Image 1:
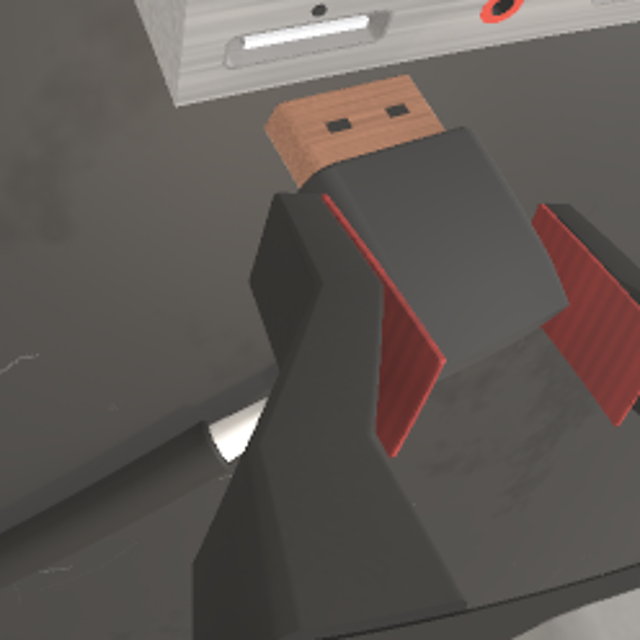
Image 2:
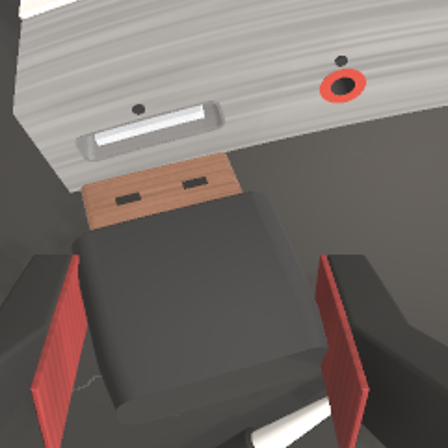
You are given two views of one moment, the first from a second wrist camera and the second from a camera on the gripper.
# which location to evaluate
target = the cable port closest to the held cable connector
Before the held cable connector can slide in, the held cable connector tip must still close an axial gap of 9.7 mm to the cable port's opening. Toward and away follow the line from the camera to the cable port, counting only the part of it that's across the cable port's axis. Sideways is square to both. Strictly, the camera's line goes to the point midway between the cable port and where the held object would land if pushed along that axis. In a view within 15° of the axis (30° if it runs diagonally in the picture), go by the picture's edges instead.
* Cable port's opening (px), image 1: (310, 38)
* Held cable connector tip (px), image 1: (339, 99)
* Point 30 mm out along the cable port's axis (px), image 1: (400, 248)
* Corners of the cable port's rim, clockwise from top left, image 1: (230, 39), (392, 10), (380, 39), (225, 68)
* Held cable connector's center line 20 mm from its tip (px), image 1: (422, 237)
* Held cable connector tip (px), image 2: (154, 178)
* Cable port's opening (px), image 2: (149, 132)
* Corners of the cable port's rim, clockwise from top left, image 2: (75, 139), (216, 101), (223, 126), (89, 161)
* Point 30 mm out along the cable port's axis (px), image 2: (168, 296)
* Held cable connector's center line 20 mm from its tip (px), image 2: (191, 287)
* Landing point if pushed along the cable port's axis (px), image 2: (149, 131)
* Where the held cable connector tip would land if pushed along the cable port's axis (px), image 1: (310, 38)
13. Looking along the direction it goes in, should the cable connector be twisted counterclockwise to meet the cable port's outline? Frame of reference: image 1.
Yes.
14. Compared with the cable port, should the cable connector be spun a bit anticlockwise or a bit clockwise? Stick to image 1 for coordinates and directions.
anticlockwise
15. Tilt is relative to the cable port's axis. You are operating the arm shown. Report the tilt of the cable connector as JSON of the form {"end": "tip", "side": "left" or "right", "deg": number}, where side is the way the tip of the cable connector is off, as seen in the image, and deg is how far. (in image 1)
{"end": "tip", "side": "left", "deg": 8}
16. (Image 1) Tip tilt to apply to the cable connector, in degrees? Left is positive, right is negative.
-8°
